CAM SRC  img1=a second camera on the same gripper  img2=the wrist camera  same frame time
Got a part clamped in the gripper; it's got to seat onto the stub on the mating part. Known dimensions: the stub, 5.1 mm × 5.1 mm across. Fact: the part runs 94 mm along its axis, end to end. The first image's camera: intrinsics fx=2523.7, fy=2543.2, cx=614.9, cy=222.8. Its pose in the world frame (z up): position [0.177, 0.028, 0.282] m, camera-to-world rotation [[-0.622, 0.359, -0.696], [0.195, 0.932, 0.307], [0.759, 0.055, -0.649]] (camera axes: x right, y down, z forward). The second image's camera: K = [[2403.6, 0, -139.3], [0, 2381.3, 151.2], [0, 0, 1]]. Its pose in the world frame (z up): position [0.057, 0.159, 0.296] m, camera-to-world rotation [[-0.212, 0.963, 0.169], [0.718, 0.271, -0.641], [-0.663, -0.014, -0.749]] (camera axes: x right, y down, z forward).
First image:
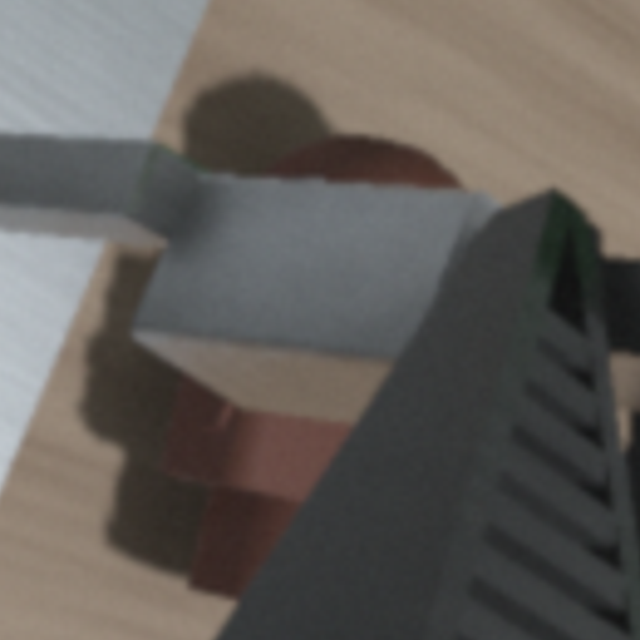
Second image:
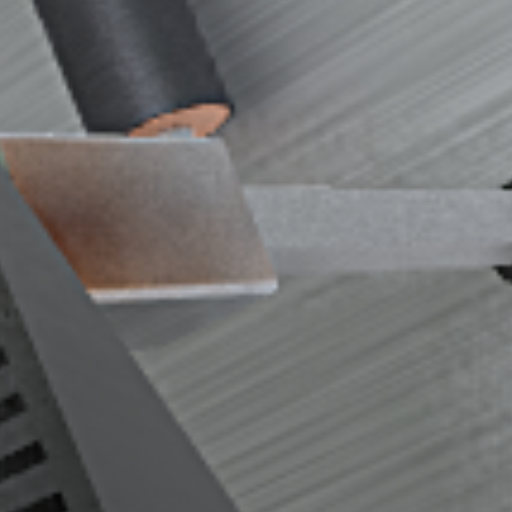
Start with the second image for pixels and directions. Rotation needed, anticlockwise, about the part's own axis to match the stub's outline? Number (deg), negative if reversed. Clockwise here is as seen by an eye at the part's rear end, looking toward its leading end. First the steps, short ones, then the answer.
Across its leading end, its midline runs from (160, 169) to (217, 321)
Matched to the stub, that would run from (155, 172) to (222, 318)
So it's rolled about 5° clockwise
So: 5
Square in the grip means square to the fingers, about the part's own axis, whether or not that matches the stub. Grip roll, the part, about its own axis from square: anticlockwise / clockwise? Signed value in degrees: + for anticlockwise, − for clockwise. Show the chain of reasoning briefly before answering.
Across its leading end, its midline runs from (160, 169) to (217, 321)
Square in the fingers, that would run from (160, 169) to (217, 321)
So it's rolled about 0°
So: 0
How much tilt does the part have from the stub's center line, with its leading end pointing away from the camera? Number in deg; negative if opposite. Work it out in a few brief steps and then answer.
Leading end at (188, 244)
10 mm back along its center line: (97, 247)
If it were straight, that would be at (99, 247)
The difference has a component of 1.5 px further from the camera
At about 12.97 px/mm, that's 1.5 / 12.97 = 0.1 mm
Its rear end leans asin(0.1 / 10) = 1° that way, so its leading end points nearer to the camera
So: -1
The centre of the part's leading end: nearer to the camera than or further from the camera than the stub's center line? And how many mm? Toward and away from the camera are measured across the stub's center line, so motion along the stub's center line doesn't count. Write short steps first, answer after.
The second image: leading end at (188, 244), stub at (102, 236)
The first image: leading end at (222, 292), stub at (173, 195)
Let g be the gap along the axis, d the offset away from the second image's camera, and s the offset downward in the second image
s ≈ 0.7 mm
In the second image it looks -5.6 mm out along the axis: 0.58 g + 0.81 d = -5.6
In the first image it looks 3.4 mm out along the axis: 0.64 g - 0.52 d - 0.57 s = 3.4
Solving: g = 0.2 mm, d = -7.1 mm
So: 7.1 mm nearer
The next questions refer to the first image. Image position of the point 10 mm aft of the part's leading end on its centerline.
(332, 303)
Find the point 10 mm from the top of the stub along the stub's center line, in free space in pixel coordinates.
(284, 203)
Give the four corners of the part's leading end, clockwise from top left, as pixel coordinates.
(197, 170), (313, 255), (246, 412), (124, 333)
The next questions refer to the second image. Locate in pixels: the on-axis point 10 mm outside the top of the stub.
(11, 238)
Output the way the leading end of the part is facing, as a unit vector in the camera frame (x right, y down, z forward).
[0.67, 0.01, 0.74]
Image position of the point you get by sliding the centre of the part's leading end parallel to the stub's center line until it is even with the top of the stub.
(190, 244)
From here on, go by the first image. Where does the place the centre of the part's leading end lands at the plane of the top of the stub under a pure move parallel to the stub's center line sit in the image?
(219, 292)
